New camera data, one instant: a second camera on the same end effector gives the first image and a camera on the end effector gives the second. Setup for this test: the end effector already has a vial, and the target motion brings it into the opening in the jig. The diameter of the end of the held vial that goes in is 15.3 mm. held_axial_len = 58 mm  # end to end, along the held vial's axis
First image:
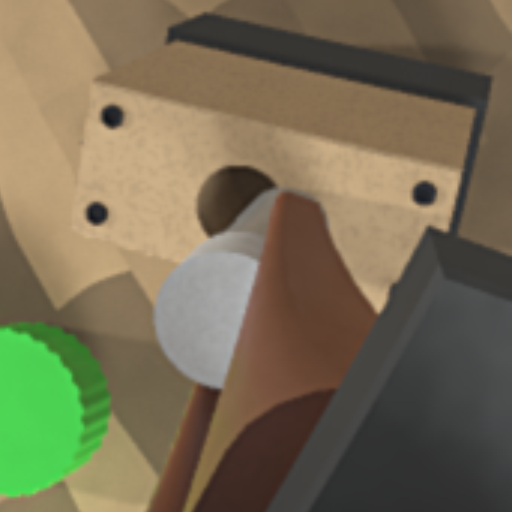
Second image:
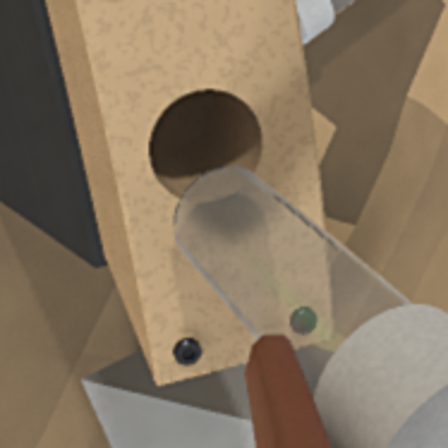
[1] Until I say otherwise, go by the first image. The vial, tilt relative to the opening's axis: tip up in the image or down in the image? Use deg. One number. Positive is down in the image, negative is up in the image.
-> 6
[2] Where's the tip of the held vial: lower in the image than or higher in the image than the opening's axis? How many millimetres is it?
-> 2 mm lower
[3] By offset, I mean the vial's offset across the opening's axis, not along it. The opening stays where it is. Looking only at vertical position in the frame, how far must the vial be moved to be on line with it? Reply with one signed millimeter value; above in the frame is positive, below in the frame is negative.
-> +2 mm
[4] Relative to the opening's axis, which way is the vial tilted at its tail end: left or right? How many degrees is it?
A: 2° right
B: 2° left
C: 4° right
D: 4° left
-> C
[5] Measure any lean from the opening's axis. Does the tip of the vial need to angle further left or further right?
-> Further right
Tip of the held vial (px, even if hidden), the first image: [287, 228]
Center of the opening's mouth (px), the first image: [240, 209]
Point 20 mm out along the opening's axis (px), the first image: [210, 243]
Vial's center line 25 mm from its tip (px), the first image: [265, 261]
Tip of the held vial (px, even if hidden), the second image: [221, 215]
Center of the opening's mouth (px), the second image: [206, 147]
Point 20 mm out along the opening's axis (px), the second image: [250, 194]
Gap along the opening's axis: 3 mm
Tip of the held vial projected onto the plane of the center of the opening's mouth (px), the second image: [215, 207]
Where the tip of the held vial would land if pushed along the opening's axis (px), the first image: [290, 223]
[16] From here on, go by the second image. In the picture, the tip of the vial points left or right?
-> left
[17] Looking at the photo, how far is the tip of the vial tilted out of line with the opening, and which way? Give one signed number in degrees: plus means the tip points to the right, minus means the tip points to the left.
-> -7°
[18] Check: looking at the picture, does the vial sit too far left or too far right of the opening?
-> Too far right
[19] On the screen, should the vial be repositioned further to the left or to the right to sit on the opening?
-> It should be repositioned further to the left.
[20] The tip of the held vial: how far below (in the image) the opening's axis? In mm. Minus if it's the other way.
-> 9
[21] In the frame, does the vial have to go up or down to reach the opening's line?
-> It has to go up in the frame.
